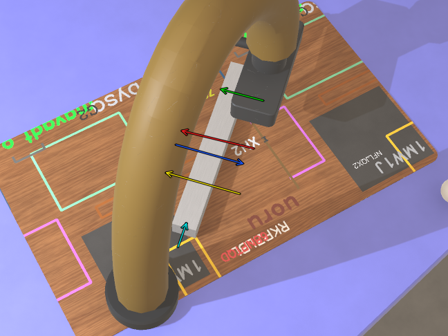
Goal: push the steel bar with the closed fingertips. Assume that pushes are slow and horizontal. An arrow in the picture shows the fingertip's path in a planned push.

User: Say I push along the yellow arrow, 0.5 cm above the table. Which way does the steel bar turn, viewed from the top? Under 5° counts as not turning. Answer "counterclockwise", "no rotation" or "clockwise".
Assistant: clockwise
